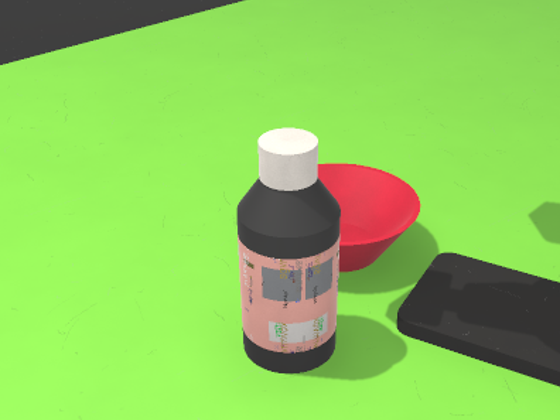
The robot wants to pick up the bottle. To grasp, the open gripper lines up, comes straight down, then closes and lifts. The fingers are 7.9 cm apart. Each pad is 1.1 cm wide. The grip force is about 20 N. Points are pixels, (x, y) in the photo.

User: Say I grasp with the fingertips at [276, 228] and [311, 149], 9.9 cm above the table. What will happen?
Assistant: It's held firmly, and lifts cleanly.
